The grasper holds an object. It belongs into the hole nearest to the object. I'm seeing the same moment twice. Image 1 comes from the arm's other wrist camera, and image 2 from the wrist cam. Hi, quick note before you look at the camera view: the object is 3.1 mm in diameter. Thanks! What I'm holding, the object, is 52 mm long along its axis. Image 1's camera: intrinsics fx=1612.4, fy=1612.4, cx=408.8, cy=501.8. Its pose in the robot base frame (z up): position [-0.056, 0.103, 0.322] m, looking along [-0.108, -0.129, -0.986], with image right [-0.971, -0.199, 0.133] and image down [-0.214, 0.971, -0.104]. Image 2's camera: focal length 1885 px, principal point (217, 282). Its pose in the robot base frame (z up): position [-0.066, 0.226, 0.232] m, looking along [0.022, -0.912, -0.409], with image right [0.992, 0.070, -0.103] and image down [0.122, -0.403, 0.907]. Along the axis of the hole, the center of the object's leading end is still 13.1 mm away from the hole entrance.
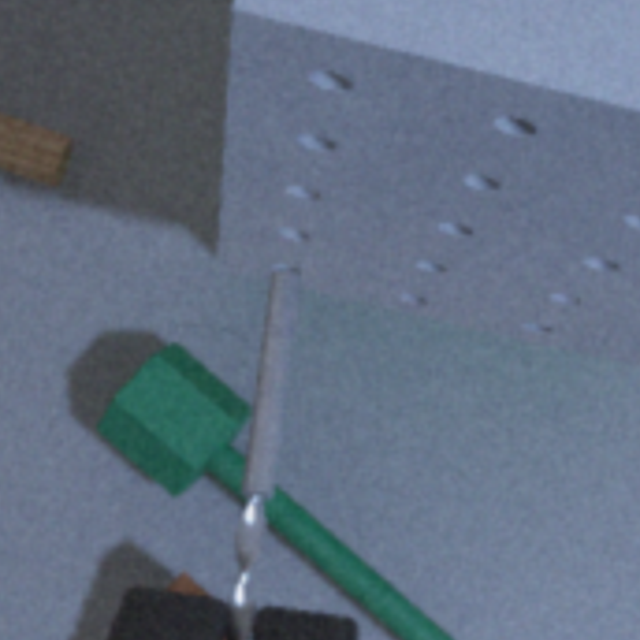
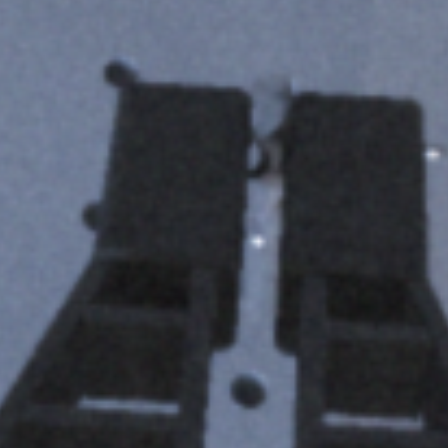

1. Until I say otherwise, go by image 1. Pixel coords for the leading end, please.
(286, 273)
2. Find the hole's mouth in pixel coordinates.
(316, 143)
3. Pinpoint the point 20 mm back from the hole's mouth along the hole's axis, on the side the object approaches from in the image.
(274, 333)
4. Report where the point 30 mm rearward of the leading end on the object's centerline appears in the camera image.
(247, 561)
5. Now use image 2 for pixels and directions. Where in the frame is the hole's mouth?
(249, 390)
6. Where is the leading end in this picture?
(265, 311)
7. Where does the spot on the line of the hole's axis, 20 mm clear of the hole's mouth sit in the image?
(267, 313)
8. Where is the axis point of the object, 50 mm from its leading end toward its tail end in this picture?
(268, 98)
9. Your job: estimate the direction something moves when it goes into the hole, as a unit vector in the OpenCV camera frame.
[-0.07, 0.40, 0.91]
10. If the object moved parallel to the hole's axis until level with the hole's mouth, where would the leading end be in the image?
(253, 361)
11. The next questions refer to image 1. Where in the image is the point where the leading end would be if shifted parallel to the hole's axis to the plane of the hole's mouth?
(313, 152)
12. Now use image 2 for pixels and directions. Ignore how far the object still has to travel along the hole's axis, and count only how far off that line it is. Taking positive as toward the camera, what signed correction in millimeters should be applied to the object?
+3.1 mm
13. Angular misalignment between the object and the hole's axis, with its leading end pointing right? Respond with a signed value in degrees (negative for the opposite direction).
4
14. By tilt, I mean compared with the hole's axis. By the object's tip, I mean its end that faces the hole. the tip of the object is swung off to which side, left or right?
right
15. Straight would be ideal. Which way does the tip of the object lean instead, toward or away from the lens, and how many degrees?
Away from the lens, 7°
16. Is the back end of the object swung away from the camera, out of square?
No
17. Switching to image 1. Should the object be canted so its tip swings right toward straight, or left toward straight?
Right
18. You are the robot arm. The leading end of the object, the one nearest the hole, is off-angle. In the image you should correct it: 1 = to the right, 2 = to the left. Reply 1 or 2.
1
